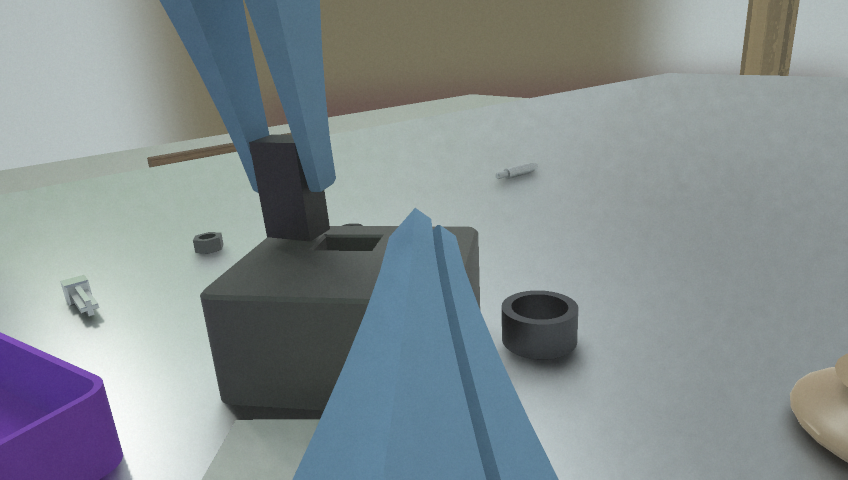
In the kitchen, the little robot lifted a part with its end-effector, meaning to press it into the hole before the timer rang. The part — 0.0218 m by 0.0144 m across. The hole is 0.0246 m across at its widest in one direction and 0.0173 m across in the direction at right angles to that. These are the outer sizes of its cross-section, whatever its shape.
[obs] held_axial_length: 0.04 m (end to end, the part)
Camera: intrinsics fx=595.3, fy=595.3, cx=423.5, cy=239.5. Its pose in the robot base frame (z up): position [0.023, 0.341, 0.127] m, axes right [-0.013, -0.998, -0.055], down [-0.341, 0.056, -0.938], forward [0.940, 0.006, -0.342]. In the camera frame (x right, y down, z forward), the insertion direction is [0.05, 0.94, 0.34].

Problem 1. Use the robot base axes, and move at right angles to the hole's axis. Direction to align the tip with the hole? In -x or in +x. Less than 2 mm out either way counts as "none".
-x
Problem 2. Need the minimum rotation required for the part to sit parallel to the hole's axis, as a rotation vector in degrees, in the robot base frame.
[2, 1, 0]
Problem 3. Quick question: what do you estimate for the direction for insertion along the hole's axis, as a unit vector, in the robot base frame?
[0.00, 0.00, -1.00]
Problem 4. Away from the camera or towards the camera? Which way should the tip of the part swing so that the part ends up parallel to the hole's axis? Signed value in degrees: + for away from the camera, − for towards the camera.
-1
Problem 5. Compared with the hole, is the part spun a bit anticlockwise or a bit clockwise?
clockwise
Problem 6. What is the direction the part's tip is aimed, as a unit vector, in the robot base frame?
[0.02, -0.03, -1.00]
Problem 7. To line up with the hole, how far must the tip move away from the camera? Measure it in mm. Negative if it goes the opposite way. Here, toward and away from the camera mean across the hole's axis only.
-7.9
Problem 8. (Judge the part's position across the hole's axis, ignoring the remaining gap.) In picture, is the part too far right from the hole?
No
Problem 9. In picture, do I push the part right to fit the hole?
Yes
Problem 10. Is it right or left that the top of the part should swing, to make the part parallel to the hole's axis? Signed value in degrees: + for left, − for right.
-2
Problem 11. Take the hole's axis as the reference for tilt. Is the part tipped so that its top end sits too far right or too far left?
left
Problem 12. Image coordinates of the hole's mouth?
(347, 242)
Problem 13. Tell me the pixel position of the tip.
(298, 233)
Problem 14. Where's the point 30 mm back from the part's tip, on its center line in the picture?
(286, 162)
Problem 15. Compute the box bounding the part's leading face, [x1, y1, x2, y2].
[266, 225, 330, 241]
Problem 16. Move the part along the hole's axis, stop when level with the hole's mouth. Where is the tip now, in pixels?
(299, 241)
